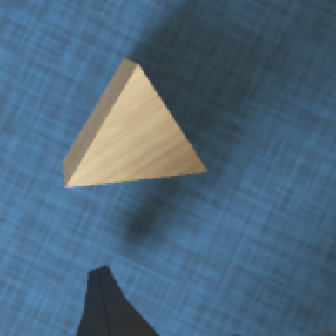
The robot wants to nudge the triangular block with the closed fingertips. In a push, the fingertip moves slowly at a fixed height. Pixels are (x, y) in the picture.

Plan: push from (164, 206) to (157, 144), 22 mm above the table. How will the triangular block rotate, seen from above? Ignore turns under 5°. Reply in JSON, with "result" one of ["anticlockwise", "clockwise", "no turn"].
{"result": "anticlockwise"}
